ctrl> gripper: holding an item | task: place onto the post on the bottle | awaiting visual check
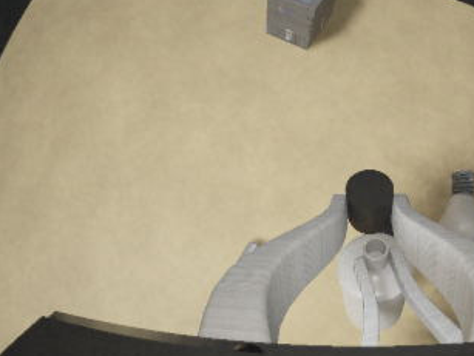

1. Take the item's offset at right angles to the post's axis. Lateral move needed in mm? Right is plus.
2.8 mm
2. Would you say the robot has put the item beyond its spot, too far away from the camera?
No
